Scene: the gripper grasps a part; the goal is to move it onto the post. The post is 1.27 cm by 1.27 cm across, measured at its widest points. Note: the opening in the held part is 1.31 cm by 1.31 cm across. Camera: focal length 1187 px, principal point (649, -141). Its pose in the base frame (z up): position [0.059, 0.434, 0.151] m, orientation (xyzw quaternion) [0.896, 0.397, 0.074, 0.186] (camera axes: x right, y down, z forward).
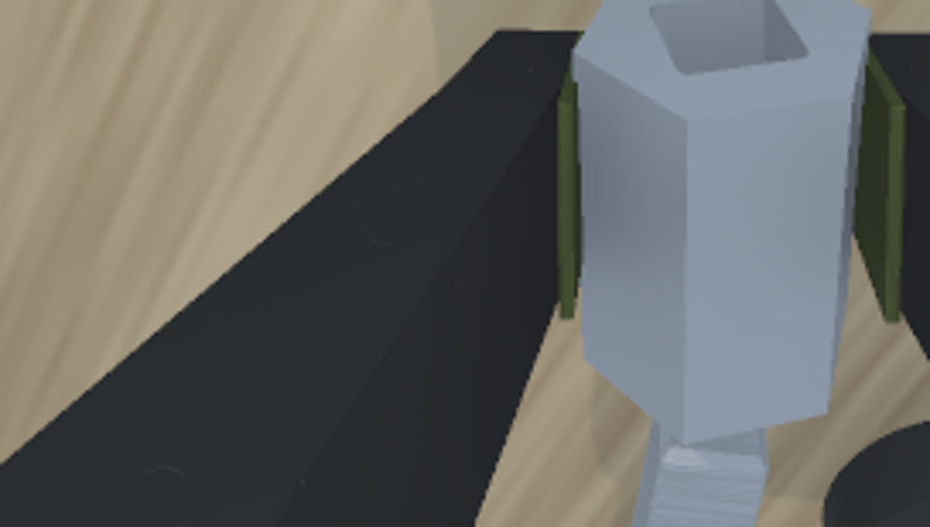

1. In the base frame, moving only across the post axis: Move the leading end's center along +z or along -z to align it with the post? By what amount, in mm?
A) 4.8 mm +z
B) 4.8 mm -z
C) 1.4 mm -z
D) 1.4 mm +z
C
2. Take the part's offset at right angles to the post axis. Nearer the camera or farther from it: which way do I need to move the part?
Farther from it.
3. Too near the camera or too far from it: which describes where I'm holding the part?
Too near the camera.
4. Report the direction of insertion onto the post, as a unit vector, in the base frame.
[0.64, -0.77, 0.00]
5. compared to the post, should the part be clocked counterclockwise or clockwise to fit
clockwise
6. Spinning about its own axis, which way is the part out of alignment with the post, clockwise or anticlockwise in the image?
It's out anticlockwise.
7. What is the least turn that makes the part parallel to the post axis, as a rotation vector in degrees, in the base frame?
[-1, 0, -8]
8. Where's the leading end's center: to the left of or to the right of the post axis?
Left
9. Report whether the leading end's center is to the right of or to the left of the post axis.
Left
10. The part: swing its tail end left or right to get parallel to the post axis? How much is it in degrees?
Right, 8°
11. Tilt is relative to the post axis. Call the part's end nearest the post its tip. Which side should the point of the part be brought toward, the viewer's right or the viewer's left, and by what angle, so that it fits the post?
The viewer's left, 8°
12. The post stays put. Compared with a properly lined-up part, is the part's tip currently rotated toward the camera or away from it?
The tip is rotated 2° away from the camera.
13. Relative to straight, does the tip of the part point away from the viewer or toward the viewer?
away
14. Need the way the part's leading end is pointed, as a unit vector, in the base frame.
[0.74, -0.67, -0.01]
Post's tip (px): (714, 415)
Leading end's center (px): (717, 333)
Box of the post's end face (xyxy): [669, 374, 761, 458]
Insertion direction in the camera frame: [-0.14, 0.91, 0.39]
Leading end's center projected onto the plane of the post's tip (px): (698, 422)
